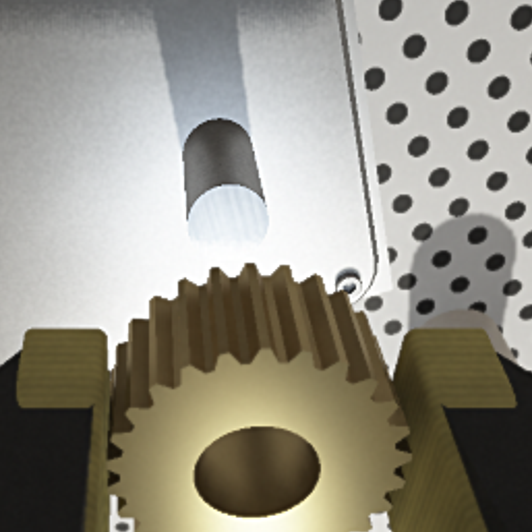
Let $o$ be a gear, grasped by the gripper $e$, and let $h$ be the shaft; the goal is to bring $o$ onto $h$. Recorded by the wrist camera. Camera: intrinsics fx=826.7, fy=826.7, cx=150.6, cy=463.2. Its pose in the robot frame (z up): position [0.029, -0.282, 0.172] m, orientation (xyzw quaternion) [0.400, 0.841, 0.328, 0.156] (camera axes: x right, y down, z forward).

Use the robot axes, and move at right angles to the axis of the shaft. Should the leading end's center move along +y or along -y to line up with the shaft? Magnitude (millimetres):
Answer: -y, 2 mm
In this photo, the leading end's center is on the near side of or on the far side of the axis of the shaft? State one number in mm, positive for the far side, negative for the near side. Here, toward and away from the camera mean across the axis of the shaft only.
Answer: 3
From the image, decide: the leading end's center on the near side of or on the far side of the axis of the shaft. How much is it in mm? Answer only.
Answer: Far side, 3 mm
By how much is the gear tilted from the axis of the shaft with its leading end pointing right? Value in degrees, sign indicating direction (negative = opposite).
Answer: 0
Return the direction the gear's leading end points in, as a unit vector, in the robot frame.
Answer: [0.00, 0.00, -1.00]
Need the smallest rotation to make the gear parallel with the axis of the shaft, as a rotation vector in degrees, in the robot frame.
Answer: [0, 0, 0]
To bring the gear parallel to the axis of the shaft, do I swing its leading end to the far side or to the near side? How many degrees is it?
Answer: 0 degrees
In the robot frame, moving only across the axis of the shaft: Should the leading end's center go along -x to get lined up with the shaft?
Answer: Yes
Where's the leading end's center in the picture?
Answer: (244, 381)
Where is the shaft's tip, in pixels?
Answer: (228, 224)
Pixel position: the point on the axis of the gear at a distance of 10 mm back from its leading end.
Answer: (252, 445)
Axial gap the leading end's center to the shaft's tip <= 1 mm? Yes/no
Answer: No
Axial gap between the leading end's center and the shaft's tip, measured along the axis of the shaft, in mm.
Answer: 29 mm
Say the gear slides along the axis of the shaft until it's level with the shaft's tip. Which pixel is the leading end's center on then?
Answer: (225, 245)
